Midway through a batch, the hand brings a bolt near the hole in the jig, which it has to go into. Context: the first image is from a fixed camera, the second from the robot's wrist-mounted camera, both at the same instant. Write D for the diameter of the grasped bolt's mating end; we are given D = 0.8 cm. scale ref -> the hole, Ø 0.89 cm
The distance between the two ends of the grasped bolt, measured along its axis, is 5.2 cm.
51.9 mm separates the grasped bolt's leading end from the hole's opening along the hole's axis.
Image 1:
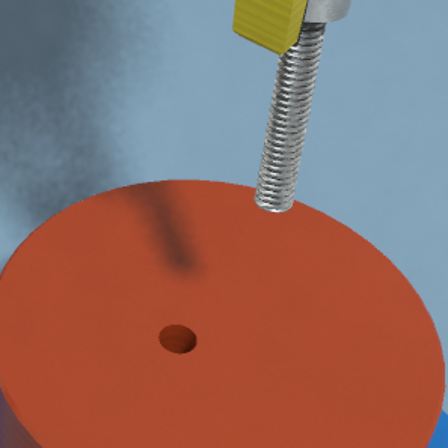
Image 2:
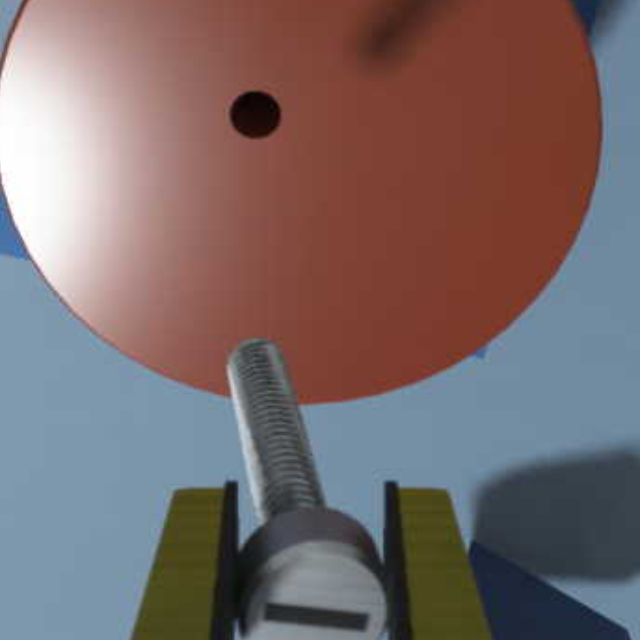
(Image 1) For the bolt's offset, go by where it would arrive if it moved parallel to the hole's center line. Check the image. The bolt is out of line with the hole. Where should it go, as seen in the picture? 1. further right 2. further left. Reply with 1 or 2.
2

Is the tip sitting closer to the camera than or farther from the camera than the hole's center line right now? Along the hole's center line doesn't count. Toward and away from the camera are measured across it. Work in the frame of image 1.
Closer

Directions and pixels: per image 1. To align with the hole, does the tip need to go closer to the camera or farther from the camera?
Farther

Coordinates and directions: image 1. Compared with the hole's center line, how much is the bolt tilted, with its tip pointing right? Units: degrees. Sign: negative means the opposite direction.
+2

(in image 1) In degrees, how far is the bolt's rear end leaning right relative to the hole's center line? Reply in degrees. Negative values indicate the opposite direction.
-2

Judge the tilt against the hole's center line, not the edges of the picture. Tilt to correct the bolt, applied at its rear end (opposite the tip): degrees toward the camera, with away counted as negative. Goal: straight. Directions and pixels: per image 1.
10°

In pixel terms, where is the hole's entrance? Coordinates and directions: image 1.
[177, 339]

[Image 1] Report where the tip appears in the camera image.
[273, 202]

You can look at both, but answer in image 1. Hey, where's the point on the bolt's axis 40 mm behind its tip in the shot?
[304, 29]

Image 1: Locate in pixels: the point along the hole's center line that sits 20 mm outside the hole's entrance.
[188, 279]

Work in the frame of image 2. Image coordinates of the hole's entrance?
[255, 114]

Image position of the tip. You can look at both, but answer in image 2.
[256, 362]

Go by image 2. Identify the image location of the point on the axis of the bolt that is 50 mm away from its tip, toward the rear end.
[313, 604]

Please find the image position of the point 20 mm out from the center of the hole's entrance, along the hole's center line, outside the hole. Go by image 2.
[250, 164]

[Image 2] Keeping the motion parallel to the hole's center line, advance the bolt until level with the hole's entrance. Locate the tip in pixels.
[267, 192]

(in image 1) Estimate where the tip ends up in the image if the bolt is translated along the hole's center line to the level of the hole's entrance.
[236, 365]
